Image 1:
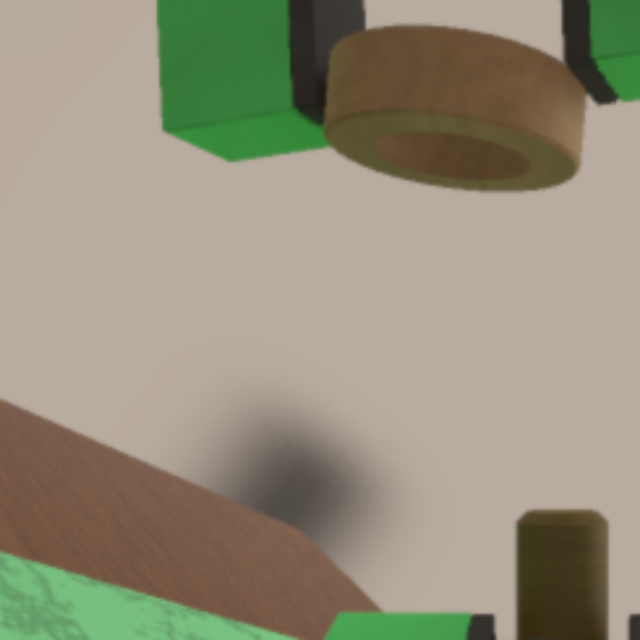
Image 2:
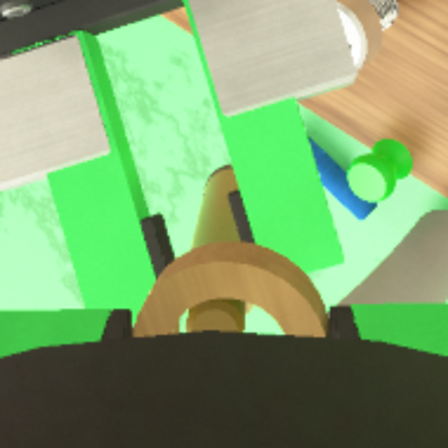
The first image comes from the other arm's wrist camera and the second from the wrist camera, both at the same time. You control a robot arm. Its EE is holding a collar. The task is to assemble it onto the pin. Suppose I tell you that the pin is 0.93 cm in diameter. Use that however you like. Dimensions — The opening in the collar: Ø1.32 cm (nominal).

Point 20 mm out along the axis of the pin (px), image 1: (562, 309)

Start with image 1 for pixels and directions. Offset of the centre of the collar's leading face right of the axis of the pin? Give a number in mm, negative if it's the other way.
-9.8

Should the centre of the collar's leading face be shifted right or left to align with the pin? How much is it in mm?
Right, 9.8 mm
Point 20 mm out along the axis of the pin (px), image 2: (205, 399)
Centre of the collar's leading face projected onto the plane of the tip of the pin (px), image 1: (454, 520)
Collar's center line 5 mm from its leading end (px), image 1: (459, 98)

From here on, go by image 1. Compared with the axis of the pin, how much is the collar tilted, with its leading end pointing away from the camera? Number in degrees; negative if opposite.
1.4
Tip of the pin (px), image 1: (562, 511)
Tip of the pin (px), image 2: (214, 330)

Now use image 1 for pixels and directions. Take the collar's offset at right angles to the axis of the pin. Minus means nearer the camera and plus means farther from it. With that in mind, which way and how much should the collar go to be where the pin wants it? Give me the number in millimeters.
+12.9 mm

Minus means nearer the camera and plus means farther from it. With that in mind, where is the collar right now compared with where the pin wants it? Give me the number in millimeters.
-12.9 mm
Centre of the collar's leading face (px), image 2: (236, 327)
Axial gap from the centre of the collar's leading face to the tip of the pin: 30.6 mm
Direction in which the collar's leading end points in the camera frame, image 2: [0.13, -0.25, 0.96]
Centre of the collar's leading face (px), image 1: (453, 158)
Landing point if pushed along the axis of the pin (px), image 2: (243, 235)

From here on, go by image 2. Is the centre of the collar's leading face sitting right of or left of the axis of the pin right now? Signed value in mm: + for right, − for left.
2.8

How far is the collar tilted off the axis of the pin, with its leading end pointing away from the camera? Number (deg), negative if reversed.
-1.2

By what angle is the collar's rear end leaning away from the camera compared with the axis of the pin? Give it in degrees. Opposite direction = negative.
1.2

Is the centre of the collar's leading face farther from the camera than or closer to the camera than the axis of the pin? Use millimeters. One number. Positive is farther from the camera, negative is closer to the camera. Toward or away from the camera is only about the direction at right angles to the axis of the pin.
-16.0

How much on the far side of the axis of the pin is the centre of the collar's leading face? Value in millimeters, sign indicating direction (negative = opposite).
-16.0
